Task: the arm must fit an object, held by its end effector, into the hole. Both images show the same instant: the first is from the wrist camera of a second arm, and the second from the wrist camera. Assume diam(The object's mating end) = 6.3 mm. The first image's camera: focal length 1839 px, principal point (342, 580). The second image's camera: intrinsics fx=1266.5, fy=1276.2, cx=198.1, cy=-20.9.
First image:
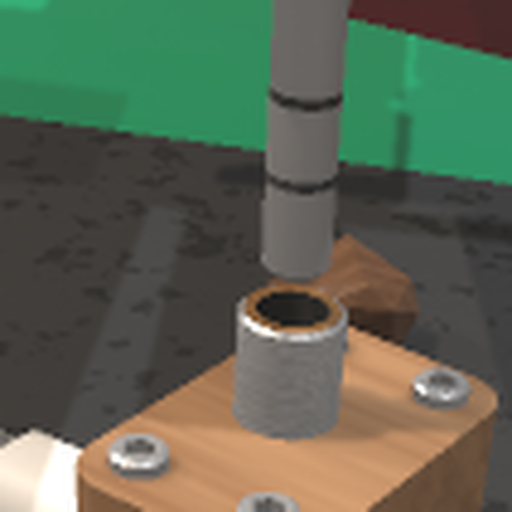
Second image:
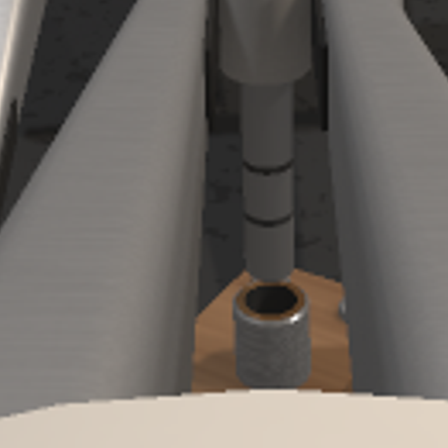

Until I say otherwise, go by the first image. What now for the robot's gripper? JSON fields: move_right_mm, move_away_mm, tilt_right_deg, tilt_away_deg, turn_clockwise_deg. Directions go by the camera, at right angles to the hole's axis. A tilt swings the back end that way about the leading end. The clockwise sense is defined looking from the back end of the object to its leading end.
{"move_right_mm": 0.0, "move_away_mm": 0.2, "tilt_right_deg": 1, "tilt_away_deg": 0, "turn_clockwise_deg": 0}
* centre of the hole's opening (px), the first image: (293, 309)
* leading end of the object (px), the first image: (295, 271)
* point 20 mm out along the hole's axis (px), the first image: (308, 101)
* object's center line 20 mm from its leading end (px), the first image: (308, 57)
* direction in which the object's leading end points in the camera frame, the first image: [-0.07, 0.81, 0.59]
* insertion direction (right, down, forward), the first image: [-0.08, 0.80, 0.59]
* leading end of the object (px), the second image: (269, 273)
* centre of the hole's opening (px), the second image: (270, 299)
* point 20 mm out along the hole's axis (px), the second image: (265, 166)
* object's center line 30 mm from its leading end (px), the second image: (265, 65)
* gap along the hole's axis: 4 mm
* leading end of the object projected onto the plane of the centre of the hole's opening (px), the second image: (270, 298)
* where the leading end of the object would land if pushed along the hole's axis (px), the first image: (293, 310)

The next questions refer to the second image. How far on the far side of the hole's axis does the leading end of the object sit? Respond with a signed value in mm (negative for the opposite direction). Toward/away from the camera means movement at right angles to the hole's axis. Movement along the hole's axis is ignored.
0

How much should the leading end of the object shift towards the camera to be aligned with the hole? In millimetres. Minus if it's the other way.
0
